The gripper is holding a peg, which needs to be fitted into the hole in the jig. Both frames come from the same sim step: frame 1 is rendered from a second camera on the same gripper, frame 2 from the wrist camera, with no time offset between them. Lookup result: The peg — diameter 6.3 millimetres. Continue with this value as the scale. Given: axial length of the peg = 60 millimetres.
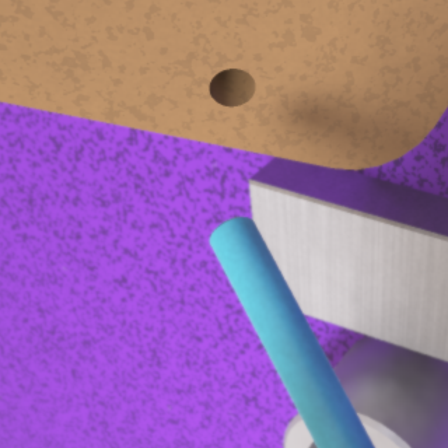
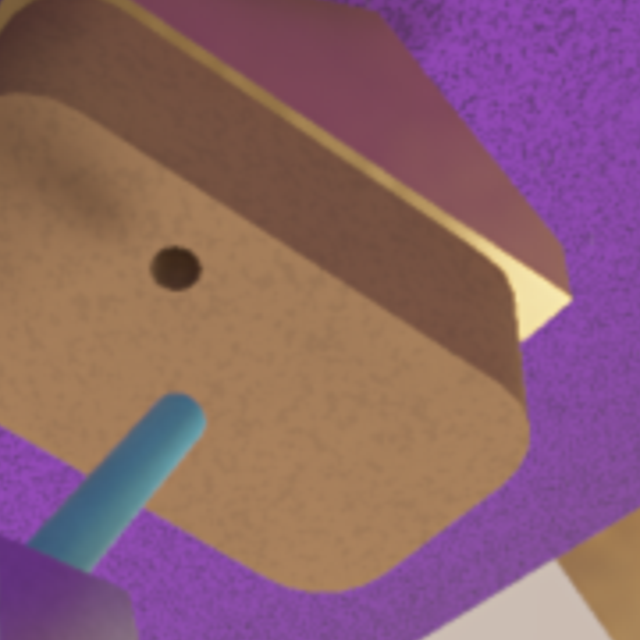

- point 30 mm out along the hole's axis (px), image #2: (140, 418)
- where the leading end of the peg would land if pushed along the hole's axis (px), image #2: (206, 288)
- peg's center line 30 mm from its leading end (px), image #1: (338, 433)
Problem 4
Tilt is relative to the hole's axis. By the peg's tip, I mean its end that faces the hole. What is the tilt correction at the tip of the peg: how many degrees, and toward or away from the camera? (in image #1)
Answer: 11.0° away from the camera
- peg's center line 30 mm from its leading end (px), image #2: (66, 547)
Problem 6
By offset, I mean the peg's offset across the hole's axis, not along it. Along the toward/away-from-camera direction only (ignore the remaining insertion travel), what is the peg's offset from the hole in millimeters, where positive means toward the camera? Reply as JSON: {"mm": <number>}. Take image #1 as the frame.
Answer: {"mm": 2.1}
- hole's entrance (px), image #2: (175, 269)
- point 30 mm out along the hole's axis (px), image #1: (270, 259)
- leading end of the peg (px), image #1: (230, 230)
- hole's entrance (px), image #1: (232, 88)
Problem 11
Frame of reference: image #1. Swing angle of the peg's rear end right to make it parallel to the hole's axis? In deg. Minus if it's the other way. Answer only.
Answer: -15.1
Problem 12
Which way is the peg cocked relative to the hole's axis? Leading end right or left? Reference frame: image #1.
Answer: left
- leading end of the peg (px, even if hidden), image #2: (180, 416)
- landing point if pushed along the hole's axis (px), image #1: (200, 80)
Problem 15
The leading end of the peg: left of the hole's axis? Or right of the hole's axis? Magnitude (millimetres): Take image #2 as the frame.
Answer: right, 4.3 mm
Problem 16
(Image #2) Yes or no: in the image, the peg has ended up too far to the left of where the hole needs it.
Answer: No
